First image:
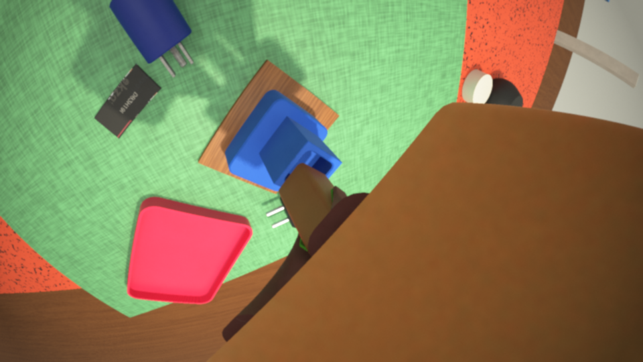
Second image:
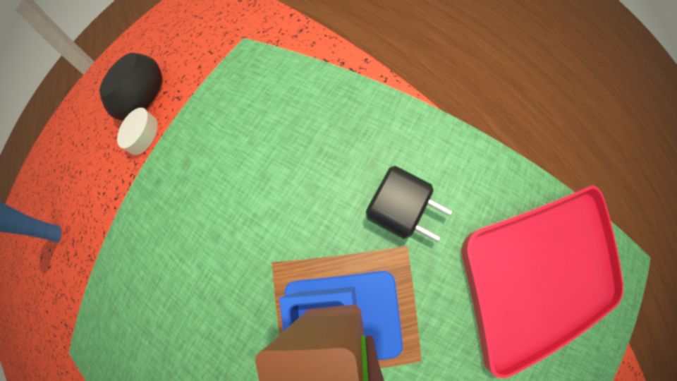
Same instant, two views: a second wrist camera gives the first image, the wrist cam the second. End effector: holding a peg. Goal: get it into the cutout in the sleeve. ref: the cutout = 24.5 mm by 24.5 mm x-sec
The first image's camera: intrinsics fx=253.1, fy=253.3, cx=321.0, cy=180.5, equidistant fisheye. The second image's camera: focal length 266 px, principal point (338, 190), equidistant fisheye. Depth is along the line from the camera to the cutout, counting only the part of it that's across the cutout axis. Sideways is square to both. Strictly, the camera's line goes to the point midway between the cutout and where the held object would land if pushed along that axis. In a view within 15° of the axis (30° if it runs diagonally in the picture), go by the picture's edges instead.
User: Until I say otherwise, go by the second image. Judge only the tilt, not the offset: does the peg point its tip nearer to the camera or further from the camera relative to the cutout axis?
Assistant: Nearer
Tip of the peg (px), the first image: (303, 184)
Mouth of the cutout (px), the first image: (309, 173)
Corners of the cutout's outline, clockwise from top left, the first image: (308, 149), (334, 165), (310, 193), (283, 181)
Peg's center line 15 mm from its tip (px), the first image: (312, 199)
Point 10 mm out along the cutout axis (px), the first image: (316, 182)
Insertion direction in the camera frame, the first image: [-0.44, -0.59, 0.68]
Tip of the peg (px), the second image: (335, 333)
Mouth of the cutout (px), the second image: (318, 331)
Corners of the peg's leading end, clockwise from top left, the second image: (303, 309), (360, 303), (367, 356), (311, 360)
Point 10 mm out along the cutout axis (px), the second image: (314, 336)
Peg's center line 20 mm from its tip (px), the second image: (328, 349)
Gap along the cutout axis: 3.0 mm
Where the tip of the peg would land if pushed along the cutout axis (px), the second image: (336, 332)
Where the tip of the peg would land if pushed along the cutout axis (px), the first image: (301, 181)
